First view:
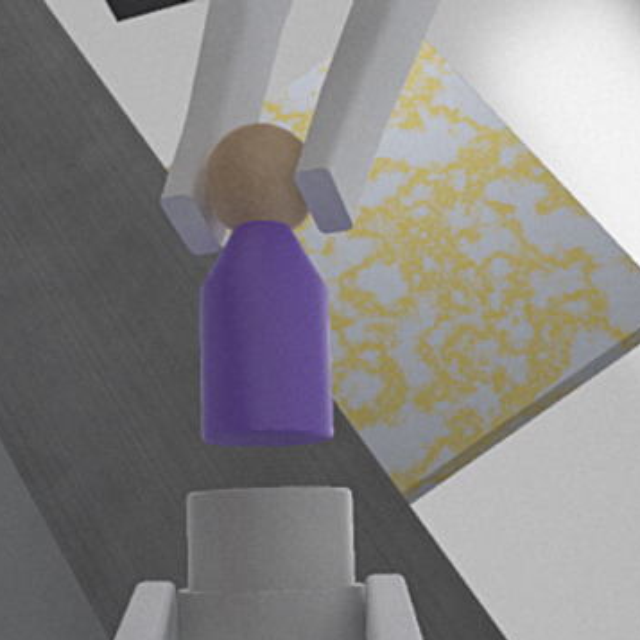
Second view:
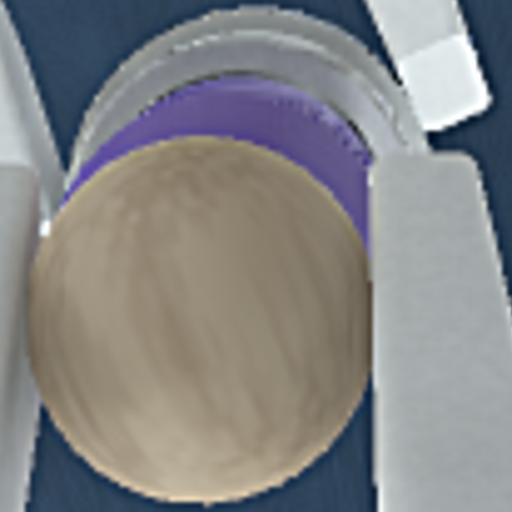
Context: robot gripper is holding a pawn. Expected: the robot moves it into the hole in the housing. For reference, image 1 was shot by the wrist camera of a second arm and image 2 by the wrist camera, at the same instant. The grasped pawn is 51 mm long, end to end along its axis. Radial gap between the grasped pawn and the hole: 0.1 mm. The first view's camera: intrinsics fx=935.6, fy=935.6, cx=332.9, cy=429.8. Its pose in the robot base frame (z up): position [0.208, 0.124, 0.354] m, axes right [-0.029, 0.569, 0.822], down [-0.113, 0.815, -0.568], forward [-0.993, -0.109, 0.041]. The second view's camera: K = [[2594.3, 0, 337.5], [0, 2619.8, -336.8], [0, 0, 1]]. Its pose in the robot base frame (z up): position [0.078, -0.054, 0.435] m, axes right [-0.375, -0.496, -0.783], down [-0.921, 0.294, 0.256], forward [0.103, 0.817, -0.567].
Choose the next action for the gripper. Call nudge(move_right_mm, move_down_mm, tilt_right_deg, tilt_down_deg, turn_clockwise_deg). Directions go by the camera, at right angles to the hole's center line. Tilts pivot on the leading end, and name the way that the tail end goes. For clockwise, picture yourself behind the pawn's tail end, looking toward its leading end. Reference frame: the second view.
nudge(-0.1, 0.0, 0, 0, 0)
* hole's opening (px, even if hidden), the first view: (269, 491)
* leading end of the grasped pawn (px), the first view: (267, 440)
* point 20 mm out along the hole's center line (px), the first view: (266, 364)
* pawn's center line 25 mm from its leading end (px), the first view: (264, 283)
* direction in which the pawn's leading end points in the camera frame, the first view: [0.03, 0.99, -0.11]
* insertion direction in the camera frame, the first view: [0.03, 0.99, -0.11]
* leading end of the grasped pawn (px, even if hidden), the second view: (239, 230)
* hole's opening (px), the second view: (242, 218)
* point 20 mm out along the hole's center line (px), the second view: (228, 251)
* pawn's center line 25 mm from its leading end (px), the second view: (219, 276)
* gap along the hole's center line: 8.0 mm
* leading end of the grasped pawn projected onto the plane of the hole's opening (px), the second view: (244, 218)
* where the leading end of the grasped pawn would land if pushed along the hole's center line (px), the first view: (269, 491)
